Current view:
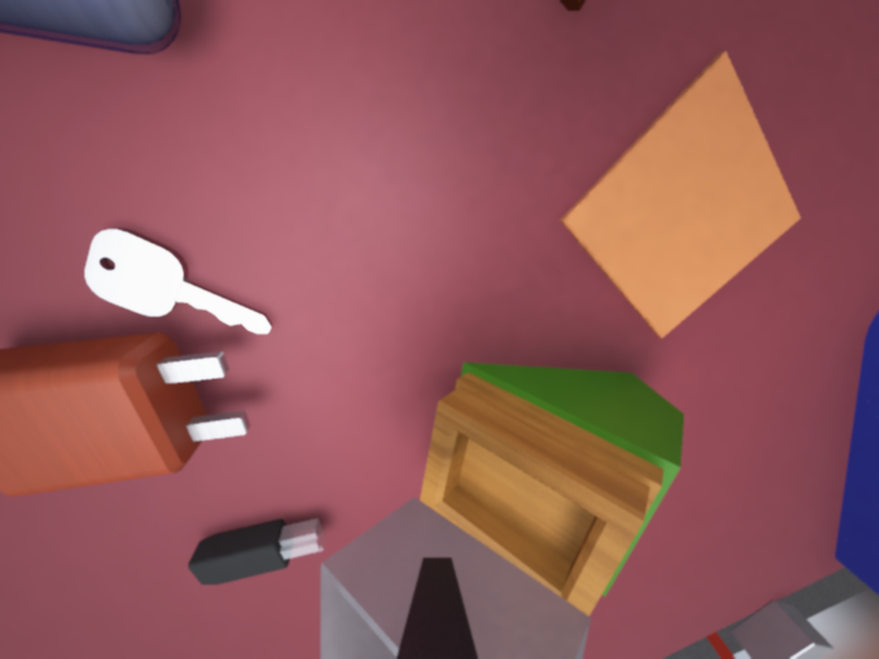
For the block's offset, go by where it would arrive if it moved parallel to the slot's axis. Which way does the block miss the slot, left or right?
right
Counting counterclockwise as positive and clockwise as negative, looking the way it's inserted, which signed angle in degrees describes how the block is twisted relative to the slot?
11°
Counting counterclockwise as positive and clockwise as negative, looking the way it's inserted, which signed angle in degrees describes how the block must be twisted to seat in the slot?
-11°
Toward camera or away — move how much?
4.3 mm away from the camera.
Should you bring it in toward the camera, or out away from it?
Out away from it
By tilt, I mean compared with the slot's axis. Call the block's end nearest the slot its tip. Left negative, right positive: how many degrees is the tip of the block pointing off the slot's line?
6°
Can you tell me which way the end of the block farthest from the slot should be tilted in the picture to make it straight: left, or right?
Right
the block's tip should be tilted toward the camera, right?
yes
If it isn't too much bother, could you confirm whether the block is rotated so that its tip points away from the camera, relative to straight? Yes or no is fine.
Yes
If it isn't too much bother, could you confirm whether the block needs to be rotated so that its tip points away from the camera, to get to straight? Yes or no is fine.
No
